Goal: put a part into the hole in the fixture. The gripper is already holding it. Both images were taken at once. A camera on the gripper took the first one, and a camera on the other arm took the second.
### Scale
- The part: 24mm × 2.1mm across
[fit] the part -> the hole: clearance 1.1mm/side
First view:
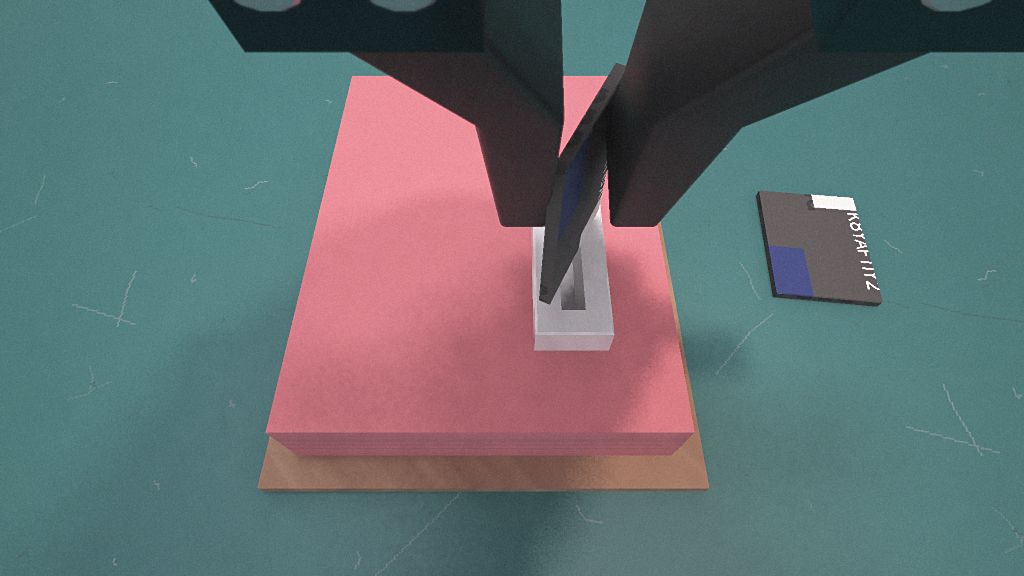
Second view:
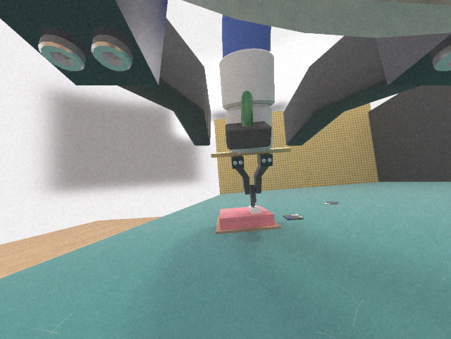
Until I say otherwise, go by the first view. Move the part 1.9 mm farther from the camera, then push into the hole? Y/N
No. Turn the part 25.7 degrees counterclockwise, as seen from its upper end. Then make that move, and guide it straight in.
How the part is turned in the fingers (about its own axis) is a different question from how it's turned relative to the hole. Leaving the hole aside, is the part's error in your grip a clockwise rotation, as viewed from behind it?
Yes
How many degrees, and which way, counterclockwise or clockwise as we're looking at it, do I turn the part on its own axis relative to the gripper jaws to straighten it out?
25.7 degrees counterclockwise
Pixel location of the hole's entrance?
(569, 250)
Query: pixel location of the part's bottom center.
(570, 253)
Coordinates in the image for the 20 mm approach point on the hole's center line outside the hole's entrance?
(581, 176)
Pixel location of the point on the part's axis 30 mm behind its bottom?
(590, 126)
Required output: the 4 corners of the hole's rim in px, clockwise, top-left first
(555, 198), (576, 198), (585, 310), (561, 310)
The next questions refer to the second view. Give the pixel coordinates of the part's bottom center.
(254, 206)
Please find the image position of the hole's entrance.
(254, 207)
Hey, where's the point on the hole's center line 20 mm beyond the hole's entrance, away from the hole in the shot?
(252, 193)
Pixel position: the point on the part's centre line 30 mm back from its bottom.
(252, 186)
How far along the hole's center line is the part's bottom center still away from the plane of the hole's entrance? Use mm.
1.8 mm
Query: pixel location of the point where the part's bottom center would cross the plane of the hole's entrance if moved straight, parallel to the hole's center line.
(254, 207)
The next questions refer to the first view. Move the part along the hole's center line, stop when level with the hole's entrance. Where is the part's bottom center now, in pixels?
(569, 258)
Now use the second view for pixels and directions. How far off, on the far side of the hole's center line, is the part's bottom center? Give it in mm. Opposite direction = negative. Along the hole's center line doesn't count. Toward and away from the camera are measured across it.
-1.9
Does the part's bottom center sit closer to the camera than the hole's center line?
yes
